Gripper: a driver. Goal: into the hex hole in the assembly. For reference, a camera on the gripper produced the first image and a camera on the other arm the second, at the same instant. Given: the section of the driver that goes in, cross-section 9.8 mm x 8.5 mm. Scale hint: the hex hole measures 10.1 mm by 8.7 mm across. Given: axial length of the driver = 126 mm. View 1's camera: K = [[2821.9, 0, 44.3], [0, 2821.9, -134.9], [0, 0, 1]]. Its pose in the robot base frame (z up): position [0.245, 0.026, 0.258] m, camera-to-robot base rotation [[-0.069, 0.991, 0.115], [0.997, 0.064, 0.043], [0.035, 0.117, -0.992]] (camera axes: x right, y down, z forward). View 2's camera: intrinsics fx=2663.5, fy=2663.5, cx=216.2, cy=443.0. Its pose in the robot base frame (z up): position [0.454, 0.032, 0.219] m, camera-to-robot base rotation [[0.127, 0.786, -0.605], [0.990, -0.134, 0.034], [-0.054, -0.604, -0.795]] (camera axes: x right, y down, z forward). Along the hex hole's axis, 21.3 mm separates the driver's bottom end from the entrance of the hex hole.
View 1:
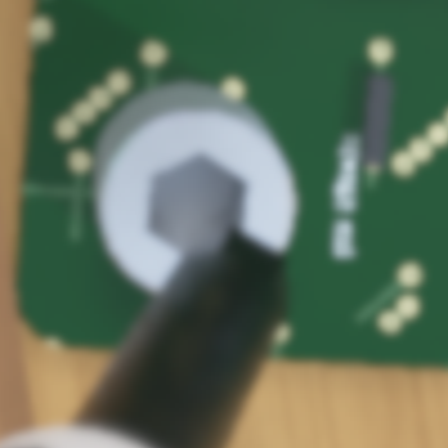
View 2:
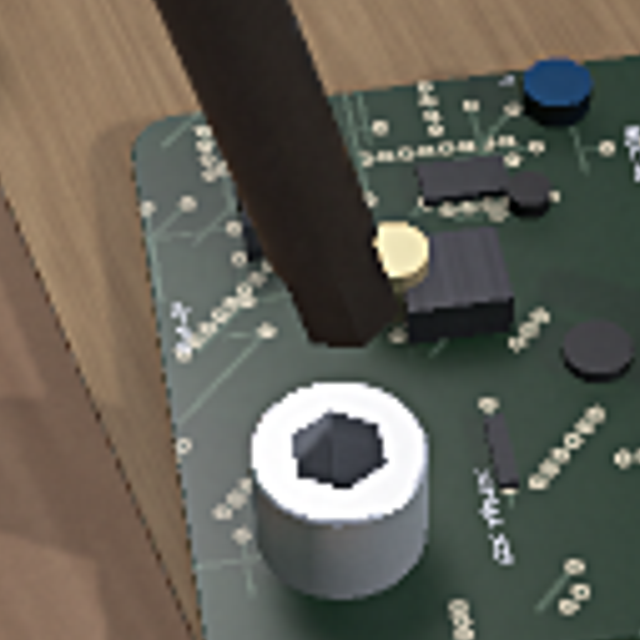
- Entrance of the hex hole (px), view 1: (197, 206)
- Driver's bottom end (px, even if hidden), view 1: (236, 282)
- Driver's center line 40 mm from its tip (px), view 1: (157, 424)
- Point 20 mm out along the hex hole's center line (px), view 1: (219, 265)
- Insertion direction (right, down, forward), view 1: [-0.03, -0.12, 0.99]
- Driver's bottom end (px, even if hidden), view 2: (350, 312)
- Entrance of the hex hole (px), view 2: (338, 450)
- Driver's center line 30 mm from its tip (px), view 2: (258, 87)
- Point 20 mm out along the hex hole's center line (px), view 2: (334, 315)
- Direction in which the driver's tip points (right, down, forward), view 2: [0.29, 0.56, 0.78]
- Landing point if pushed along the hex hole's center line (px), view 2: (353, 456)
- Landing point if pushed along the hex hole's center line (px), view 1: (211, 218)
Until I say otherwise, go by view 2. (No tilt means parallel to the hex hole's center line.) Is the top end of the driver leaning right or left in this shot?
Left.
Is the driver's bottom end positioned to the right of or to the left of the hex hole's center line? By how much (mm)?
Right, 1.5 mm
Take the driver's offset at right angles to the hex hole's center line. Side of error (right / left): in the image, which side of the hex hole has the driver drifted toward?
Right
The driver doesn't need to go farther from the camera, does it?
Yes, it does.
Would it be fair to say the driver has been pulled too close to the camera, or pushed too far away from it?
pulled
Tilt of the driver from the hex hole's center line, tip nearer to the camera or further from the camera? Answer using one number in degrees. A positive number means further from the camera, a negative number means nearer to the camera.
2
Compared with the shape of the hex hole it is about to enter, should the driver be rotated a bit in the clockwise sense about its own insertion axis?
Yes
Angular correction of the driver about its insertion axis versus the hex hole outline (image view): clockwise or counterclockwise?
clockwise
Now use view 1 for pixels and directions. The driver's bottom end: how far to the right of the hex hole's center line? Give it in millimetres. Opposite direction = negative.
1.3
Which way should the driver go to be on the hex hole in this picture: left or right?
left
